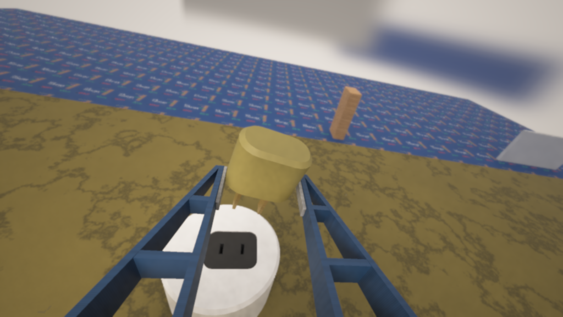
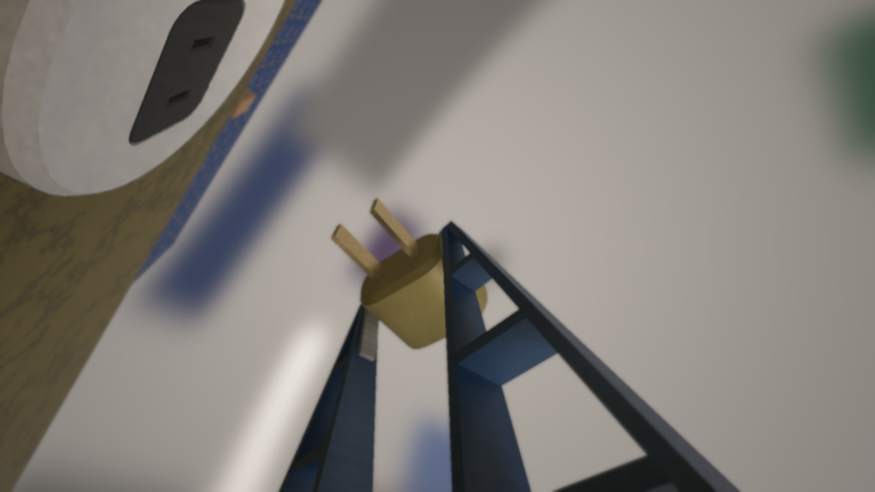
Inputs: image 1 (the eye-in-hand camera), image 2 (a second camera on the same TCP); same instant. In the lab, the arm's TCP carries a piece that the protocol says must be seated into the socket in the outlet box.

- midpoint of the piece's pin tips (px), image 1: [246, 206]

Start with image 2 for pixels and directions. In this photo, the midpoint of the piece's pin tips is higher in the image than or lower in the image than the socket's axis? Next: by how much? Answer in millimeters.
lower, 6 mm
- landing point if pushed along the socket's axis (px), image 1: [240, 252]
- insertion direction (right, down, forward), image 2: [-0.73, -0.53, -0.44]
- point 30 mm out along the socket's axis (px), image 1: [235, 217]

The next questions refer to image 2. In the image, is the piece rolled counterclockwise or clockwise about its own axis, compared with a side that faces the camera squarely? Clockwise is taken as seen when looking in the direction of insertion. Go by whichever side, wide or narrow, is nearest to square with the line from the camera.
counterclockwise
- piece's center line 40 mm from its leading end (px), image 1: [277, 147]

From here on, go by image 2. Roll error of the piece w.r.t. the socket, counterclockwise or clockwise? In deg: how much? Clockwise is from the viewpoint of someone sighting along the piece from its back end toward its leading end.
clockwise, 2°
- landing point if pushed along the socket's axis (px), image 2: [173, 96]
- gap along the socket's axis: 41 mm
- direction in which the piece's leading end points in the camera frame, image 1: [-0.39, 0.71, 0.59]
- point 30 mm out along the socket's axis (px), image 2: [326, 170]
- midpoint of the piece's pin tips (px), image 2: [353, 217]
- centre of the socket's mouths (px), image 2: [190, 72]
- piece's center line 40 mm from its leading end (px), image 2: [443, 313]

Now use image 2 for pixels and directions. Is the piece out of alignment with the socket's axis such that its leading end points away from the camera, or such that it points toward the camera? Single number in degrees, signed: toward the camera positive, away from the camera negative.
1

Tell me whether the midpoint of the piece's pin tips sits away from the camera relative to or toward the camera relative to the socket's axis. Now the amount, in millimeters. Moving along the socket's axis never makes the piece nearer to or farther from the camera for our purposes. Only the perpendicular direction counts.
away, 1 mm
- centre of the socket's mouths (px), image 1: [232, 248]

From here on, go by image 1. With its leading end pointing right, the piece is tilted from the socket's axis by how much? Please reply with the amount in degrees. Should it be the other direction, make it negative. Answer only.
-12

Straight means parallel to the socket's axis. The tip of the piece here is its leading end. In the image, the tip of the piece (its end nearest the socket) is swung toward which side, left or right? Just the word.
left

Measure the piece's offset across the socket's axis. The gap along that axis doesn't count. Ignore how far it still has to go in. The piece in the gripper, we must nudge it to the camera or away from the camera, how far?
Away from the camera, 2 mm.

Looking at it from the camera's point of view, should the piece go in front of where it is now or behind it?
behind
